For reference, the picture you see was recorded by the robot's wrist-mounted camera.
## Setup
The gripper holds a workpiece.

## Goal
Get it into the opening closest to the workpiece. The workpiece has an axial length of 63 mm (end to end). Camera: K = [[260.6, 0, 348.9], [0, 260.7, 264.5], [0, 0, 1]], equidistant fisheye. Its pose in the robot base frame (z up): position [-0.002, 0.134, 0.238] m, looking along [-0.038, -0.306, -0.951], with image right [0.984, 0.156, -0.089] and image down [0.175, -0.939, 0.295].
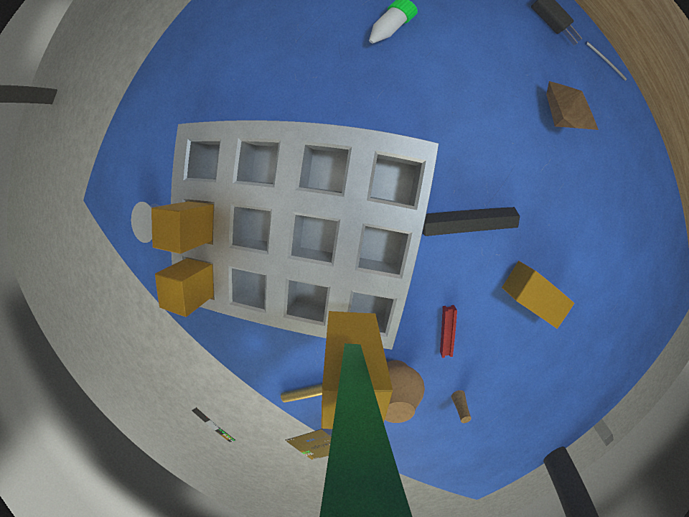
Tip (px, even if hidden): (350, 331)
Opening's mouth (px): (370, 314)
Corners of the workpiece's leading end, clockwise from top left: (329, 311), (374, 313), (369, 348), (327, 346)
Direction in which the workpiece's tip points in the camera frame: [-0.03, -0.33, 0.94]
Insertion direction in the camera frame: [0.09, -0.29, 0.95]
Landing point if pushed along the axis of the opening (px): (353, 311)

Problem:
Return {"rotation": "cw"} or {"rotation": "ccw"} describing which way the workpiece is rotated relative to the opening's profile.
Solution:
{"rotation": "ccw"}

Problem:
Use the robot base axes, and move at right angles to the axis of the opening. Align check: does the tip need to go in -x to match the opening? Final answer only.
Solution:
No

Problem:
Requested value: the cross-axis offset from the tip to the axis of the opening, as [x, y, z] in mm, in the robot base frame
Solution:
[11.9, -0.4, 0.0]

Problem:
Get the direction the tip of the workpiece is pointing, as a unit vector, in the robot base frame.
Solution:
[-0.12, 0.01, -0.99]

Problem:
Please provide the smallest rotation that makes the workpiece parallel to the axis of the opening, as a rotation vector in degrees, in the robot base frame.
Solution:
[-1, -7, 0]

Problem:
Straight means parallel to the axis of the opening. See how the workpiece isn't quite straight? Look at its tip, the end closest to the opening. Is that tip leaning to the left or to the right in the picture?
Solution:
Left

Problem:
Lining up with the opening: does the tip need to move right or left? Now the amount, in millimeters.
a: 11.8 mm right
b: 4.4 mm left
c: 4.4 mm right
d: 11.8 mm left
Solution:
a

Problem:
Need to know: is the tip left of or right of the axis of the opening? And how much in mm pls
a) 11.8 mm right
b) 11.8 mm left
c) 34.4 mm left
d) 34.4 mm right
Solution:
b

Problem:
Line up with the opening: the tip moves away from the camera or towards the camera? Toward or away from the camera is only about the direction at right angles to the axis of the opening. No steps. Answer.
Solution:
Away

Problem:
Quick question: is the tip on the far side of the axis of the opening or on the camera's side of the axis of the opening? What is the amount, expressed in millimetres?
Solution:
Camera's side, 1.4 mm

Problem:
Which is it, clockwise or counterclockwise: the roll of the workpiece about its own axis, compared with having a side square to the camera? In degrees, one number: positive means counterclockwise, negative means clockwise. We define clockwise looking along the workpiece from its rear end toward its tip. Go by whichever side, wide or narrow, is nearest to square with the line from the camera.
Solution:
-7
